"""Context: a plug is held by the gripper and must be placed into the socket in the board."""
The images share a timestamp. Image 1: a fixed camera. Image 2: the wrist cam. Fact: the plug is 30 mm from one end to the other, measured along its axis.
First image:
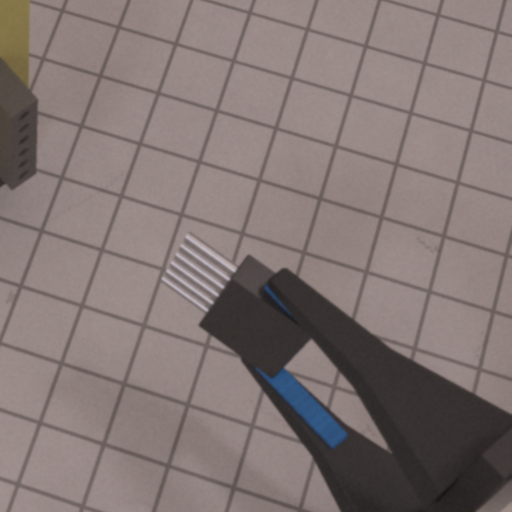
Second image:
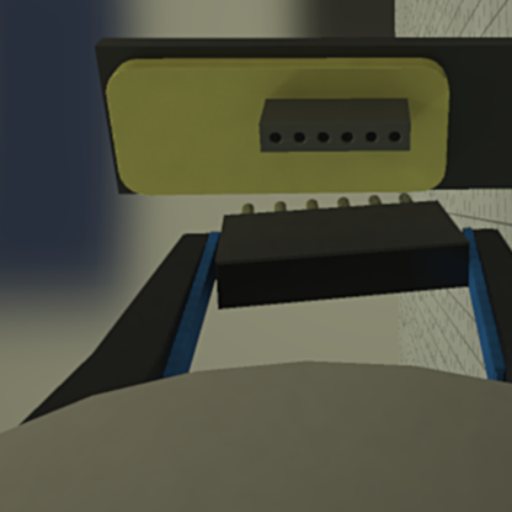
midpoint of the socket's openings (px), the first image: (24, 146)
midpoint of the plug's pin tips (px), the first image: (174, 257)
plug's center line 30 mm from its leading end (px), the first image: (300, 346)
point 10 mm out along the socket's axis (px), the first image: (54, 181)
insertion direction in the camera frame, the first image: [-0.61, -0.72, 0.34]
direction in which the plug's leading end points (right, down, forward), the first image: [-0.80, -0.58, 0.14]
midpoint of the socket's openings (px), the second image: (335, 137)
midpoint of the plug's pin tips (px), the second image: (327, 203)
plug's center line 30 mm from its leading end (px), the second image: (346, 275)
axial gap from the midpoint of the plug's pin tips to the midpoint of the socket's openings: 37.6 mm
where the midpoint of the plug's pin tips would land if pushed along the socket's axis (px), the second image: (335, 102)
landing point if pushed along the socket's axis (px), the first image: (56, 125)
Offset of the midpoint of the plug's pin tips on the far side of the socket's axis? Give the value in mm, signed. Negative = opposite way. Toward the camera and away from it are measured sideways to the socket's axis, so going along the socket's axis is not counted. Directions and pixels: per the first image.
2.8
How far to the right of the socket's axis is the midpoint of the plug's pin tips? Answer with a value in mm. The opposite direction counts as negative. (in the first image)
7.9
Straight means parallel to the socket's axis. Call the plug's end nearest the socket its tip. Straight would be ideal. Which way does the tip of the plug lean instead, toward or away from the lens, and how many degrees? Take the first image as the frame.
Toward the lens, 12°
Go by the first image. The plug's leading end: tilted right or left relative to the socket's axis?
left
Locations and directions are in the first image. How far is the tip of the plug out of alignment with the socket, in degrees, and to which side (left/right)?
13 degrees, left
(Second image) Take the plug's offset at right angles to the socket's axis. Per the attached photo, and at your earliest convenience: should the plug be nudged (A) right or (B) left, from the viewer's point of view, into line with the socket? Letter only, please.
A
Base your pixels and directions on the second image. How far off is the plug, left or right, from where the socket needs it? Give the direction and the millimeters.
0.6 mm left
